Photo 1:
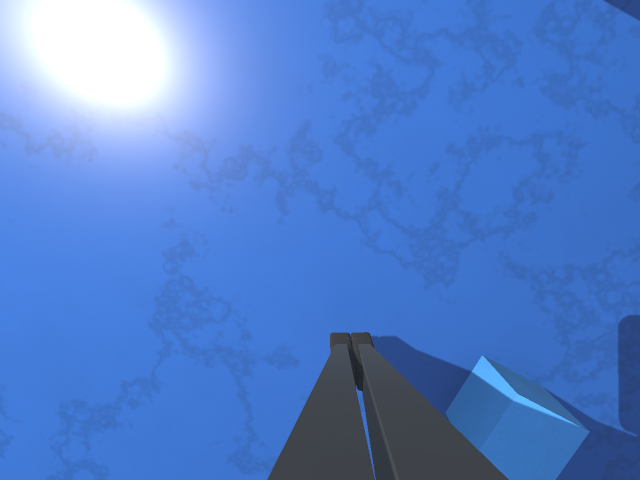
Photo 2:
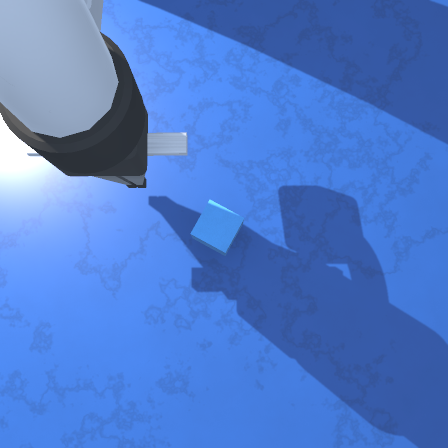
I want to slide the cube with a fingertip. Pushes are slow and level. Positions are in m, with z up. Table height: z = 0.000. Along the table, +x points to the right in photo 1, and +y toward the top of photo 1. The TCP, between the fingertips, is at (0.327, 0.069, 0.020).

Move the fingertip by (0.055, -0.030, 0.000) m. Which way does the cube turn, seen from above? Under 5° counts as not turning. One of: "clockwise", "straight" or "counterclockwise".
straight

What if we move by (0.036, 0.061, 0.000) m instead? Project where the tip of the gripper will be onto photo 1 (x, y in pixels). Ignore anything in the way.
(453, 176)
